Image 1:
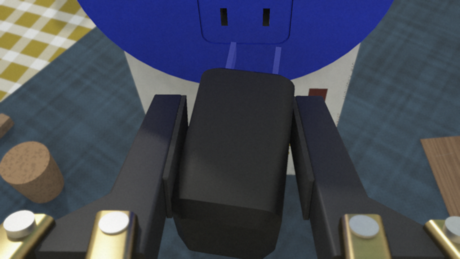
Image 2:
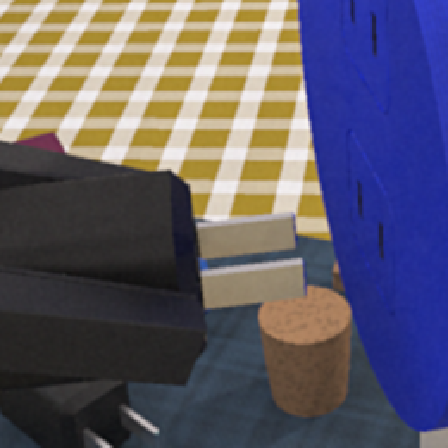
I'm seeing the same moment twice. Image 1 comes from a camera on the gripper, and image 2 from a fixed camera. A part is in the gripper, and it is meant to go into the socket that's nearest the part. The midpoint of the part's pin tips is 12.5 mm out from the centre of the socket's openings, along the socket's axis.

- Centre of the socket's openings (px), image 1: [245, 17]
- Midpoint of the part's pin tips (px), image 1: [255, 51]
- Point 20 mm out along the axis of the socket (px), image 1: [242, 66]
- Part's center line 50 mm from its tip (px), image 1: [228, 213]
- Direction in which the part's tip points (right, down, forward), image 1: [0.16, -0.82, 0.54]
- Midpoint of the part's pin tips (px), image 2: [300, 252]
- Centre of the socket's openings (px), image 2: [370, 219]
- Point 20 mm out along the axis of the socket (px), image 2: [249, 239]
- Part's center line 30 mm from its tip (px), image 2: [113, 275]
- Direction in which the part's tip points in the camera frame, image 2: [0.99, -0.11, 0.04]
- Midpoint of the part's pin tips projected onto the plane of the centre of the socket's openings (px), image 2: [376, 240]
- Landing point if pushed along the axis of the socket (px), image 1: [256, 21]

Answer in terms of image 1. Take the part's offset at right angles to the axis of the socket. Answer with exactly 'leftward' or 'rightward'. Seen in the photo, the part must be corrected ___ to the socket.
leftward

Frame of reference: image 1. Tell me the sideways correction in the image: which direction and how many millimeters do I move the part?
Left, 3.6 mm

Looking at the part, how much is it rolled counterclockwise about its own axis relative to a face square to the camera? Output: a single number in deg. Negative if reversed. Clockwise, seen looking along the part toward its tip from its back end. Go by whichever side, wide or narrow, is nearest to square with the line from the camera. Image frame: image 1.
+4

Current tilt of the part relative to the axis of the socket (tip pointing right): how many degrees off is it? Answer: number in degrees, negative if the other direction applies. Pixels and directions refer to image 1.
+6

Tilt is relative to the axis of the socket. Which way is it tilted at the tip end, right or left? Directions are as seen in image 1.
right

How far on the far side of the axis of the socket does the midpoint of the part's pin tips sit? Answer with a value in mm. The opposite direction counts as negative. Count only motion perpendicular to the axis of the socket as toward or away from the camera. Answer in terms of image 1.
+1.6

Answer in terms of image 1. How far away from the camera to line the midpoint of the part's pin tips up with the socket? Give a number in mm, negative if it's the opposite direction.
-1.6

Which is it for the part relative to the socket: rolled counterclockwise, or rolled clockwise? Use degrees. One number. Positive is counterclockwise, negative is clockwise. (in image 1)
-2

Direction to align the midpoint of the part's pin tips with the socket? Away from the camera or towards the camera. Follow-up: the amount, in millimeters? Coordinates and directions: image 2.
Away, 1.9 mm

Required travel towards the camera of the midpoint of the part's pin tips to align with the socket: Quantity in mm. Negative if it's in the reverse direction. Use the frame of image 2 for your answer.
-1.9
